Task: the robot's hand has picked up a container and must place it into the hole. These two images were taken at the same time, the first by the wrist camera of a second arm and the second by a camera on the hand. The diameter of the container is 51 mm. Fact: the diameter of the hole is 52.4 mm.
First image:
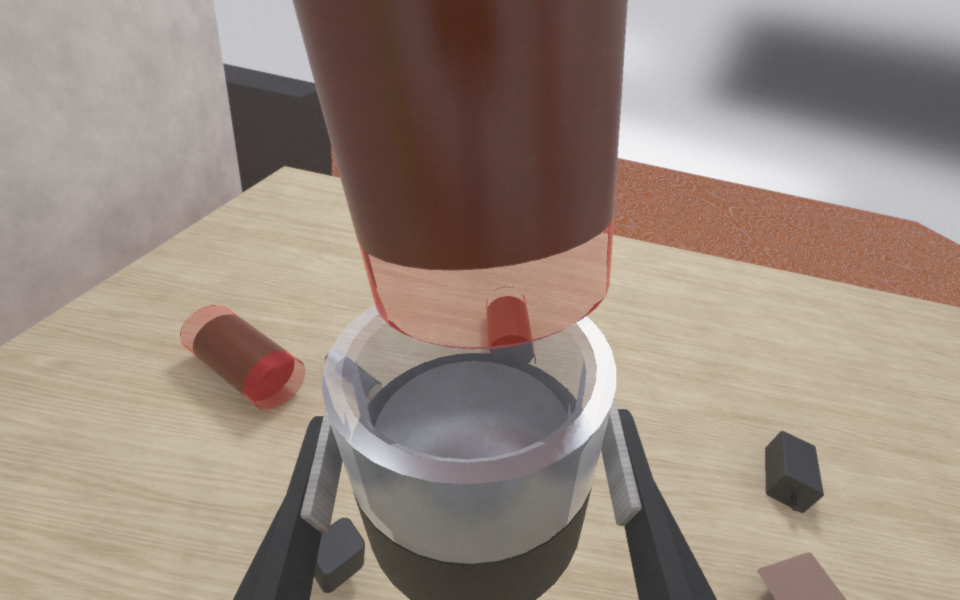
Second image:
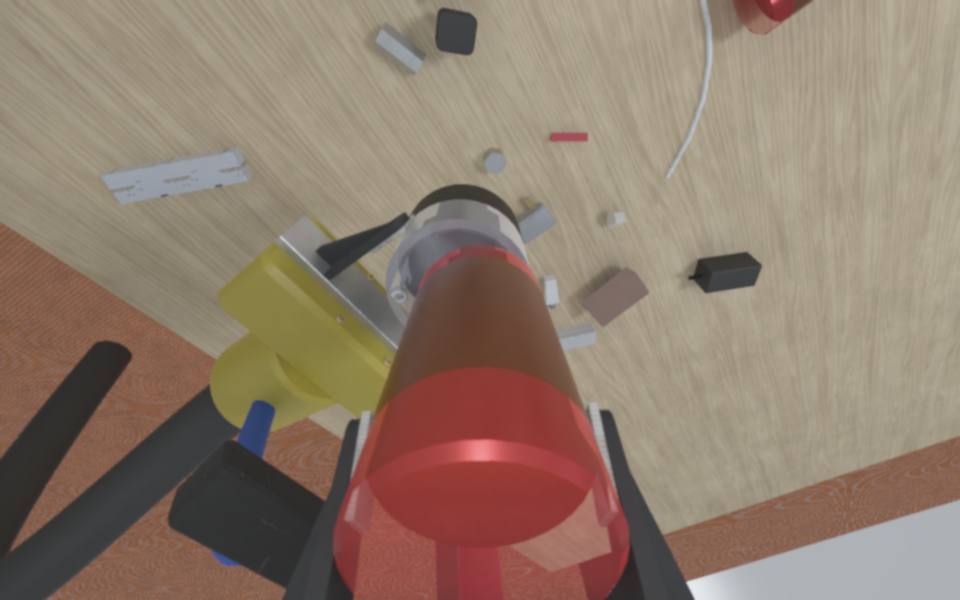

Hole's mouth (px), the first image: (469, 352)
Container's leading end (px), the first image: (490, 284)
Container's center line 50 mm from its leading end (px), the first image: (463, 17)
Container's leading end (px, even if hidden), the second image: (479, 303)
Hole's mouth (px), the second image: (458, 289)
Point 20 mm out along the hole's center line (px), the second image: (456, 313)
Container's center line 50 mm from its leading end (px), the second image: (480, 369)
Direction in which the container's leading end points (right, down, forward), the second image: [0.00, -0.39, 0.92]
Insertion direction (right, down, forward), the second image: [0.00, -0.49, 0.87]
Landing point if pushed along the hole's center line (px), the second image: (479, 288)
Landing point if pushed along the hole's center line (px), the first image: (490, 331)
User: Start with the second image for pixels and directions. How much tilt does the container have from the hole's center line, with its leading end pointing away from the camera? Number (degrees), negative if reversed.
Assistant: 6
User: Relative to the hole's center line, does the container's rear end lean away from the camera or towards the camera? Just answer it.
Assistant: Towards
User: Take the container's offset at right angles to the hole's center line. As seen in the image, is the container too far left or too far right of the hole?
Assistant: Too far right
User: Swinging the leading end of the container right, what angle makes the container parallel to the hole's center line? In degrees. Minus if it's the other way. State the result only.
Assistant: 0
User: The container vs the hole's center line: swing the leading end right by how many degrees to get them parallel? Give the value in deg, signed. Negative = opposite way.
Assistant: 0
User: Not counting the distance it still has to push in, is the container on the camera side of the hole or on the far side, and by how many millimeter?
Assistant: On the camera side, 0.9 mm.
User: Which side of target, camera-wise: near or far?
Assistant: Near.
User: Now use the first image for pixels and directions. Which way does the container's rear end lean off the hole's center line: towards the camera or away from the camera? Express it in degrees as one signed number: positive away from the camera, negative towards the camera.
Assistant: 4
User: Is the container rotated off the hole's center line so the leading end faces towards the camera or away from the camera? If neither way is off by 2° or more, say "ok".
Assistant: Towards
